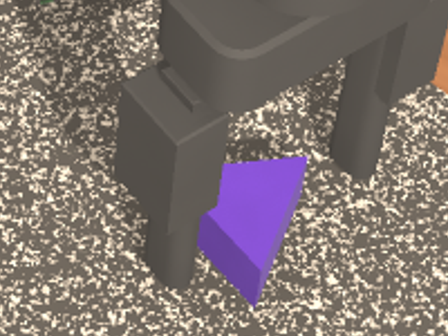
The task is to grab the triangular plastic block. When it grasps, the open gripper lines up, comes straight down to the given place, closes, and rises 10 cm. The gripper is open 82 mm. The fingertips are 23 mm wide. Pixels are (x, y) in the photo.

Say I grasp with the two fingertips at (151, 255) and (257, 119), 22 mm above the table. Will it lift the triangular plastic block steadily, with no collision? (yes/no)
no
